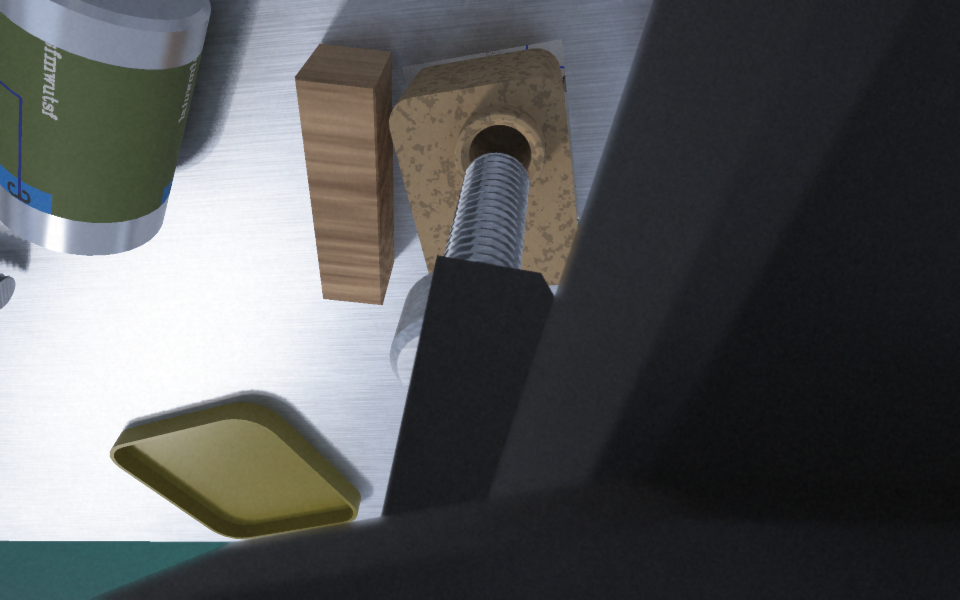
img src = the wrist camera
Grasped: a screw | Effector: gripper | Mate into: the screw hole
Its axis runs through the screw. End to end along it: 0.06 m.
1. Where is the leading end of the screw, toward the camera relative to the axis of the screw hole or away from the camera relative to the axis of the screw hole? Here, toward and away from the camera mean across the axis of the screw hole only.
Toward
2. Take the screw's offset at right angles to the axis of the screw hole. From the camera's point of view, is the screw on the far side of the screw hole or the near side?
The near side
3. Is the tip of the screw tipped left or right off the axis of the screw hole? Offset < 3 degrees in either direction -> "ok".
ok
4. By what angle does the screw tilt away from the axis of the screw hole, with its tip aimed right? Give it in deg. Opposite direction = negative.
1.0
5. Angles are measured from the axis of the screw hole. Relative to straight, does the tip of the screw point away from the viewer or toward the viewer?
toward
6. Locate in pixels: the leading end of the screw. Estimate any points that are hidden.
(496, 180)
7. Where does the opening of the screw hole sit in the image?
(499, 158)
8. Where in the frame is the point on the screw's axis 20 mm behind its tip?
(488, 230)
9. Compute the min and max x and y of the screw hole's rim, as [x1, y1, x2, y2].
[468, 127, 531, 187]
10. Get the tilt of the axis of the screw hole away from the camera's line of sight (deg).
21.3
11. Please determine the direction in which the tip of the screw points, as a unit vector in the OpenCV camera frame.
[0.11, -0.67, 0.73]
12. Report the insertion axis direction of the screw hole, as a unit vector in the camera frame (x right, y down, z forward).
[0.08, -0.56, 0.82]
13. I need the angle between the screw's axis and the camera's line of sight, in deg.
31.8
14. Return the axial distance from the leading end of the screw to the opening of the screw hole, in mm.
18.5
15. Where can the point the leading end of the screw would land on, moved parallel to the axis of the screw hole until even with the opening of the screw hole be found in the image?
(501, 152)
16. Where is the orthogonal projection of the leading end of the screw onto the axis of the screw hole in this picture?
(495, 186)
